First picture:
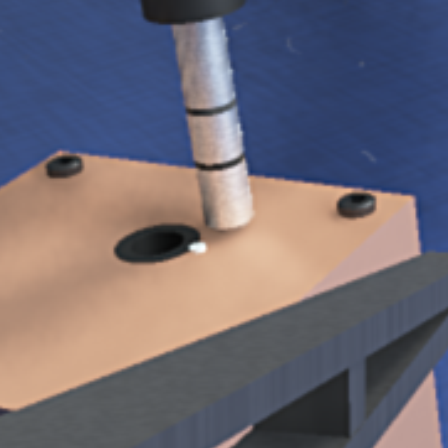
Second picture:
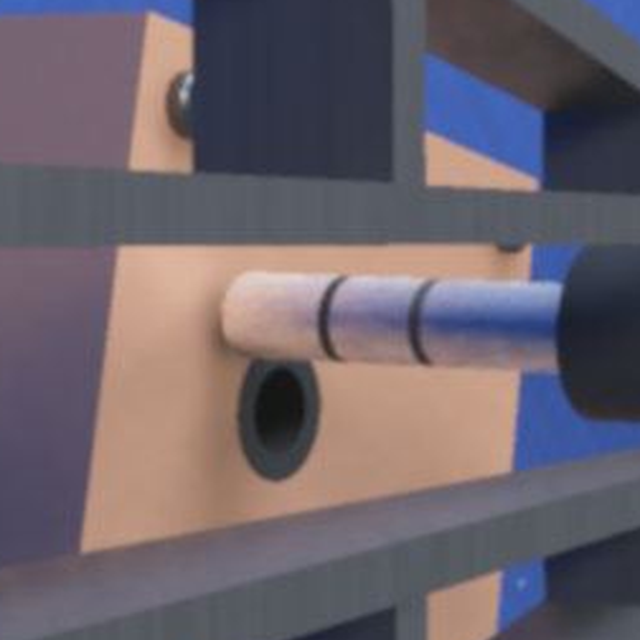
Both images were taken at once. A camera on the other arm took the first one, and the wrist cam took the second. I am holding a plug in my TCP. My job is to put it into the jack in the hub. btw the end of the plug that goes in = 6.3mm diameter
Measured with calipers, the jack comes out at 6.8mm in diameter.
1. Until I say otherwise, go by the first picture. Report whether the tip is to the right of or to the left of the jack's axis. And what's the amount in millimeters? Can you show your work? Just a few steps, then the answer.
Tip at (230,224), jack at (157,243)
Gap along the axis ≈ 0.2 mm
Pushed straight in, it lands at (230,225)
Its miss has a component of 74.7 px to the right
Scale that way ≈ 7.94 px/mm
Offset = 74.7 / 7.94 = 9.4 mm
=> right, 9.4 mm
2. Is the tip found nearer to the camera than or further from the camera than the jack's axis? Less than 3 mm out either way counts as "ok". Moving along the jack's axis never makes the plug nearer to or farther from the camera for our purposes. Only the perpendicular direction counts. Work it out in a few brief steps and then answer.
The first picture: tip at (230,224), jack at (157,243)
The second picture: tip at (238,314), jack at (279,410)
Let g be the gap along the axis, d the offset away from the first picture's camera, and s the offset to the right in the first picture
s ≈ 9.4 mm
In the first picture it looks 0.7 mm out along the axis: 0.91 g + 0.42 d - 0.01 s = 0.7
In the second picture it looks -3.4 mm out along the axis: 0.83 g - 0.47 d - 0.31 s = -3.4
Solving: g = 0.2 mm, d = 1.4 mm
=> ok
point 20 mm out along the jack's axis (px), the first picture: (134,99)
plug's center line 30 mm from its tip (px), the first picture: (194,7)
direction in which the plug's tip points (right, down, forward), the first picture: [0.10, 0.95, 0.28]
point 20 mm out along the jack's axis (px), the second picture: (509,418)
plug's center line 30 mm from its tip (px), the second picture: (598,330)
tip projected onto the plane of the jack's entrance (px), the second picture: (235,314)
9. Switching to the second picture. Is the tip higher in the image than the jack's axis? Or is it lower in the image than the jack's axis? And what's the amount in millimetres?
higher, 7.2 mm
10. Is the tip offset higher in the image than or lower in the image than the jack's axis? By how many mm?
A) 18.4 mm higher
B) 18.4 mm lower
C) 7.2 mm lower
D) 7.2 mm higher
D
